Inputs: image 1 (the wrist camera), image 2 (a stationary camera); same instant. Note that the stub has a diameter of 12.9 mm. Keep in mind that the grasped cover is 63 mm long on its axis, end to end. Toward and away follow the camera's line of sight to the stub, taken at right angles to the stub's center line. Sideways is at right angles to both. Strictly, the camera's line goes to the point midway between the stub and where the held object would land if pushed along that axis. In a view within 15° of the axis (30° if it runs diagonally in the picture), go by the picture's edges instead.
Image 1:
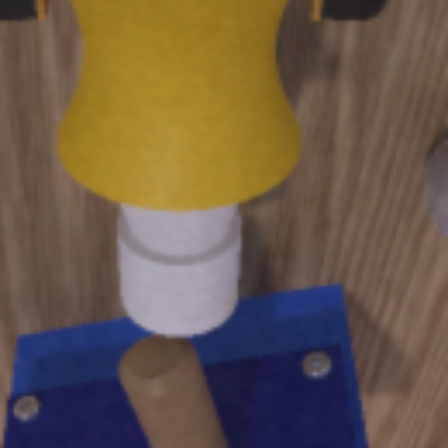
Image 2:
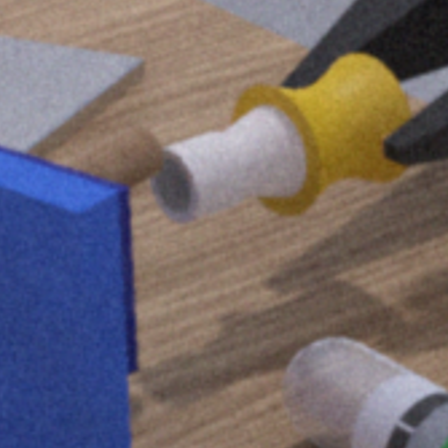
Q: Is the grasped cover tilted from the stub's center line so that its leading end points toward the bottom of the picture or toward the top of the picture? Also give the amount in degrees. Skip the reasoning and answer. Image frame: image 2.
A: up, 9°

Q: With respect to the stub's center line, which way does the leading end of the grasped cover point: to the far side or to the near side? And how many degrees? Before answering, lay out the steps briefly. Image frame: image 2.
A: Leading end at [172, 186]
50 mm back along its center line: [330, 131]
If it were straight, that would be at [296, 115]
The difference has a component of 24.3 px to the near side
At about 2.96 px/mm, that's 24.3 / 2.96 = 8.2 mm
Its tail end leans asin(8.2 / 50) = 9° that way, so its leading end points to the far side
=> far side, 9°

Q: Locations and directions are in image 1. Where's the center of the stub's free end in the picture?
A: [154, 356]

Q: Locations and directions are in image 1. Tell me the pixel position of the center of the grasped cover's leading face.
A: [179, 294]

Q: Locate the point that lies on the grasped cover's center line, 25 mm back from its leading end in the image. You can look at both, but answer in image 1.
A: [179, 172]

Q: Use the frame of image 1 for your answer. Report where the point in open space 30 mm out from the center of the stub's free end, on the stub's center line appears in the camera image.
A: [100, 219]

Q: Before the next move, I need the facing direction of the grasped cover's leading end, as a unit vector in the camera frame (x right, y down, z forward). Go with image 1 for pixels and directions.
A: [0.00, 0.59, 0.80]

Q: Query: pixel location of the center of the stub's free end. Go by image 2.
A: [148, 148]

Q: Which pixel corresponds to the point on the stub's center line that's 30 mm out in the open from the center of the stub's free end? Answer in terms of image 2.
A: [225, 105]

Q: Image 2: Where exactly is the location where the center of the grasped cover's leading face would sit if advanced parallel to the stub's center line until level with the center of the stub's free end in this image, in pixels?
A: [165, 190]

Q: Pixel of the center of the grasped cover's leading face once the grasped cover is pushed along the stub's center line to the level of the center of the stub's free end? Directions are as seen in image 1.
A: [183, 305]
